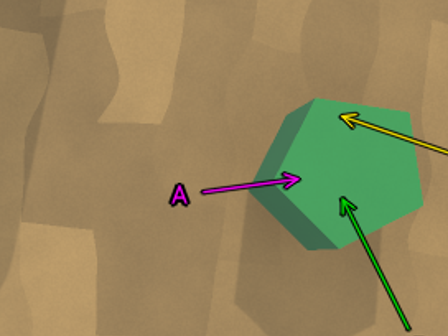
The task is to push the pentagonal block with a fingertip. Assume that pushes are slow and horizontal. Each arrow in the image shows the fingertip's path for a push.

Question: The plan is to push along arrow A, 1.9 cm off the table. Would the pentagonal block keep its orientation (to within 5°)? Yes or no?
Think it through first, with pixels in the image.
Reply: The push goes from (203, 192) to (297, 178).
In the image, it goes mostly right.
The center of mass is at (334, 174). Projected to the push's height, it's at (343, 172).
The push's line passes through the center of mass.
Pushing right, through the center of mass, slides it with almost no turn.
Answer: Yes
